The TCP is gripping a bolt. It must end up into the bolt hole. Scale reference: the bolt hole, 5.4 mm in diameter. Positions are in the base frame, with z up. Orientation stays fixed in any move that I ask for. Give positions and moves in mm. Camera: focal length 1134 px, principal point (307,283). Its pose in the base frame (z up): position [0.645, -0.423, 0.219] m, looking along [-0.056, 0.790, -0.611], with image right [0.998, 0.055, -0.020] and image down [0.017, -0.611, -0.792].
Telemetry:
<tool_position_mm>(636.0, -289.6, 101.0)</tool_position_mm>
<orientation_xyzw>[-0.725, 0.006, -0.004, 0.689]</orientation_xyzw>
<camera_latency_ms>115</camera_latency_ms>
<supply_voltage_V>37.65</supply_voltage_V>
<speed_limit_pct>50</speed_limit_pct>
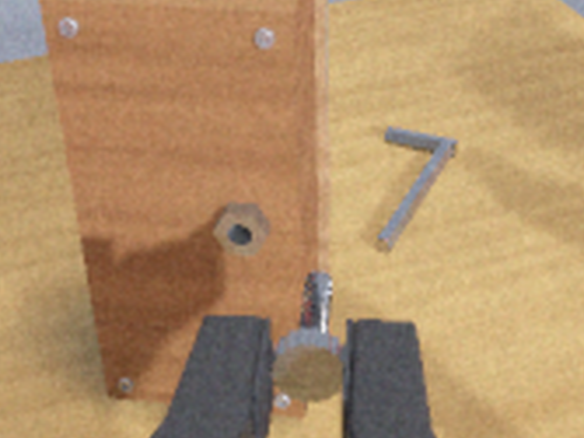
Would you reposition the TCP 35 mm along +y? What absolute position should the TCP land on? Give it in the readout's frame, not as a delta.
(636.0, -254.6, 101.0)
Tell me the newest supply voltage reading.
37.65 V
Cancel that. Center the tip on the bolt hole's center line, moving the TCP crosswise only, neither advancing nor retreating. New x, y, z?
(612.3, -286.9, 81.1)
